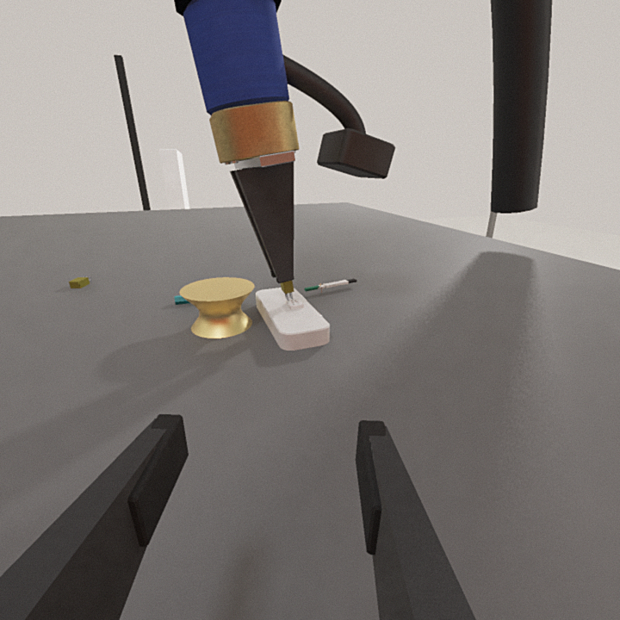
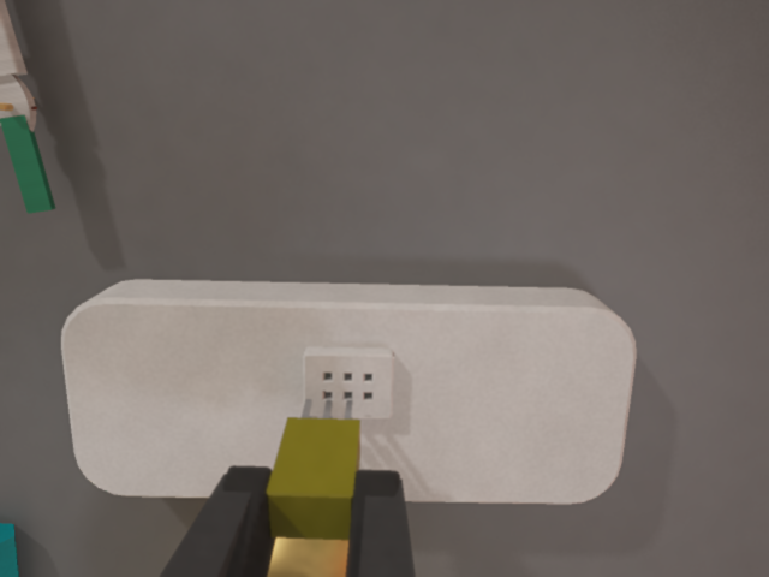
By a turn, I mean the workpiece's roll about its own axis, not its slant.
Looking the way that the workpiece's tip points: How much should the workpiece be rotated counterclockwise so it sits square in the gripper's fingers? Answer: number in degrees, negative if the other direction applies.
0
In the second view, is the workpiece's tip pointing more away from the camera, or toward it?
away
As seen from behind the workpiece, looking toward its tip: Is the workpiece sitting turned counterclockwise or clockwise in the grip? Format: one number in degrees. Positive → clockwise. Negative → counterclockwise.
0
